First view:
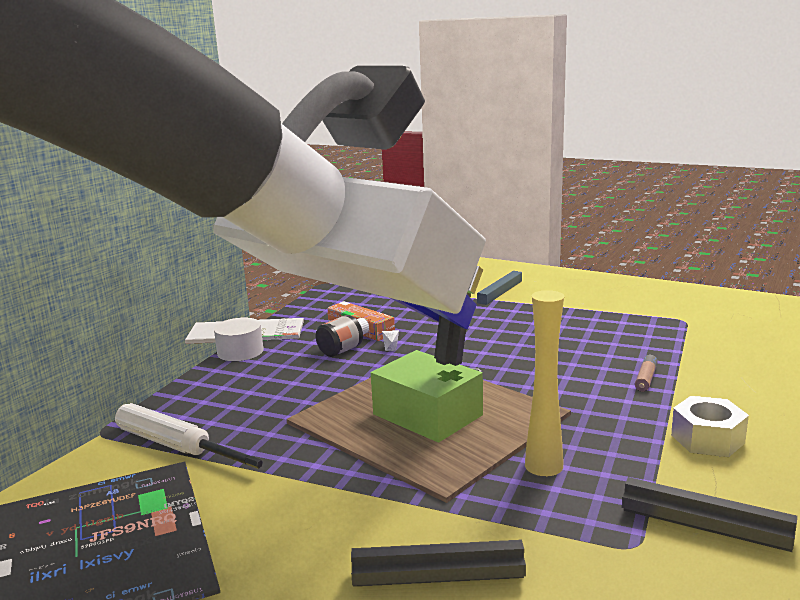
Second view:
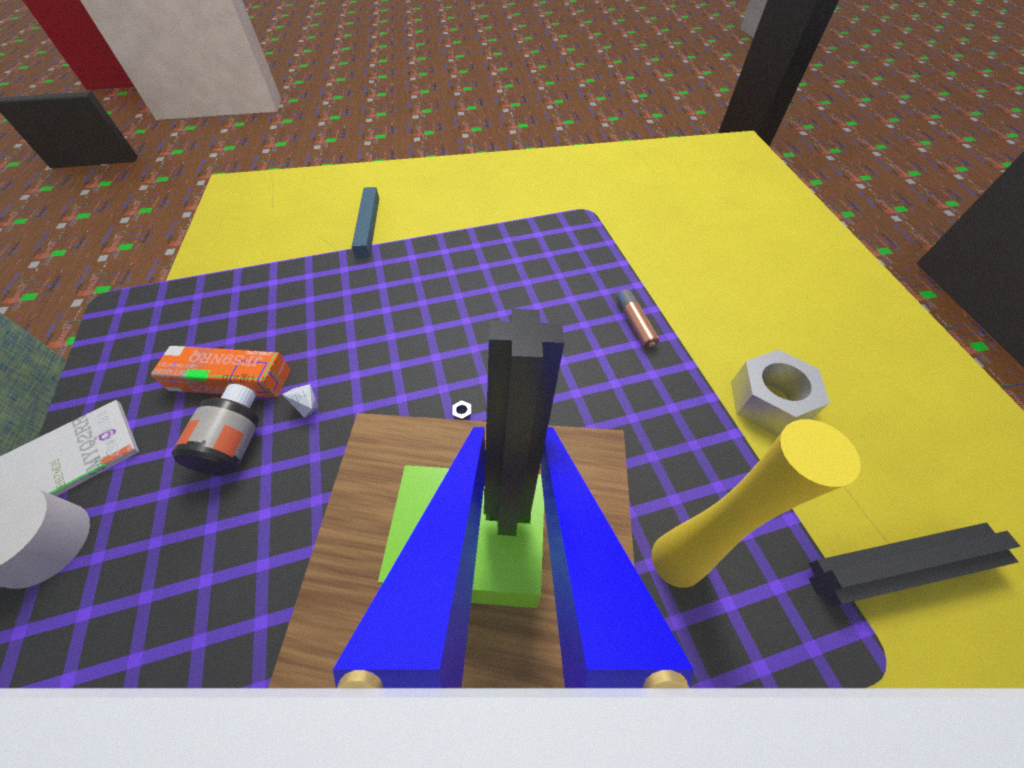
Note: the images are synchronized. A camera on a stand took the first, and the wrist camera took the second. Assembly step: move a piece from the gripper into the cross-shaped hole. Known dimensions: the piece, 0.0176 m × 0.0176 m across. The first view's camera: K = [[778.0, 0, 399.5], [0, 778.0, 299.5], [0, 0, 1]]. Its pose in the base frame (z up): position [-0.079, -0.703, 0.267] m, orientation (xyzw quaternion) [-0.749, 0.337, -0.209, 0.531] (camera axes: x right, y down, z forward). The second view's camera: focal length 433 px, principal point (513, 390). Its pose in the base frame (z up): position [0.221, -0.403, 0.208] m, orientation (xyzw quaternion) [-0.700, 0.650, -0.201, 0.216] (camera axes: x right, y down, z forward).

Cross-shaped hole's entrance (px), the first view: (449, 375)
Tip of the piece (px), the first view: (447, 360)
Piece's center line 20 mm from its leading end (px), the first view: (451, 332)
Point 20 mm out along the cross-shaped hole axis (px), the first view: (449, 348)
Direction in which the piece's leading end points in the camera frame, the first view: [-0.11, 0.96, 0.27]
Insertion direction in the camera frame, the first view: [0.04, 0.94, 0.35]
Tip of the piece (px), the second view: (507, 506)
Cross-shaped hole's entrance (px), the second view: (508, 512)
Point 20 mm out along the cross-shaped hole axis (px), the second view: (508, 494)
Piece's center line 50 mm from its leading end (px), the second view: (516, 423)
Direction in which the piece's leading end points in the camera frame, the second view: [-0.06, 0.69, 0.73]
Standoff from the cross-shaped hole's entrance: 1.1 cm
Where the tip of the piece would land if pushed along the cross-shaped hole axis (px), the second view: (507, 516)
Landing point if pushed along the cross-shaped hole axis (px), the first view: (448, 376)
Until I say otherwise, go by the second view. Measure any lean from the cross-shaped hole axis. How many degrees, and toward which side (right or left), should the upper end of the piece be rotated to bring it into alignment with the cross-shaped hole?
4° to the left
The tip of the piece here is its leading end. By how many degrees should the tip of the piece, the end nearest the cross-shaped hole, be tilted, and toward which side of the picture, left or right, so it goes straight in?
4° to the right
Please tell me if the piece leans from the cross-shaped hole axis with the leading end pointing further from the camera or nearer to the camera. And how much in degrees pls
Nearer, 9 degrees
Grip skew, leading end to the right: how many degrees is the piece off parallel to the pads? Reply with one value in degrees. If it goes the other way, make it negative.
-4
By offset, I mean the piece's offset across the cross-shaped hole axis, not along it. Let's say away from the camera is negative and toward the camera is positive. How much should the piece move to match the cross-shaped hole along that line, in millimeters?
-1 mm
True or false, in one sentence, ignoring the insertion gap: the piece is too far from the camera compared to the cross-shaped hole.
False, it is not too far from the camera.
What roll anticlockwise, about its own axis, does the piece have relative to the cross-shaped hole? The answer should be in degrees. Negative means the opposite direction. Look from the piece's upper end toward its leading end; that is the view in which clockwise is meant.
+4
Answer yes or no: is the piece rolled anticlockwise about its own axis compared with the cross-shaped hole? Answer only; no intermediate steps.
Yes
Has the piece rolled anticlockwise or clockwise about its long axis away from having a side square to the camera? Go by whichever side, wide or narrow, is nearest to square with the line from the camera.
Anticlockwise
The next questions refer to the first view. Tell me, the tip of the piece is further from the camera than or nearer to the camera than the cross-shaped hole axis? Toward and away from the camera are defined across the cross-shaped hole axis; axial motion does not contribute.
Nearer
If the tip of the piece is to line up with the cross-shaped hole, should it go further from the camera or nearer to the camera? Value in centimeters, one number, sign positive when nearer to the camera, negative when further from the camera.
-0.1
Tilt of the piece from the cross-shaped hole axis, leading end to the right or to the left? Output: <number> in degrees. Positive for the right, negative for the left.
-8
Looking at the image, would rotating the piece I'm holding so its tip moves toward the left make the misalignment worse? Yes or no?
Yes
